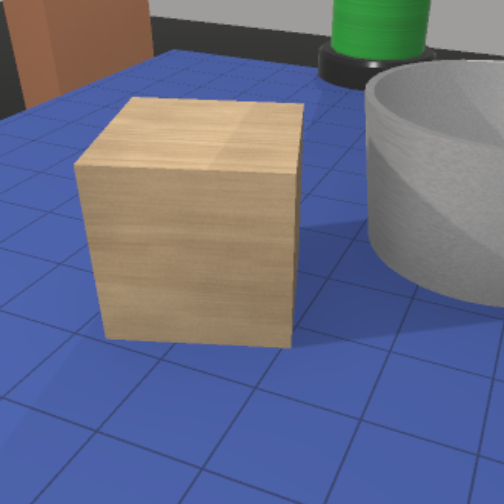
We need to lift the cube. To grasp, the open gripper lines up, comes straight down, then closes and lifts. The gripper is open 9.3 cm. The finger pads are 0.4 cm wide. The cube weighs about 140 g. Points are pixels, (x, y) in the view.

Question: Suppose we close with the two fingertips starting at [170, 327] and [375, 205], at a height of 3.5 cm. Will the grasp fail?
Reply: Yes
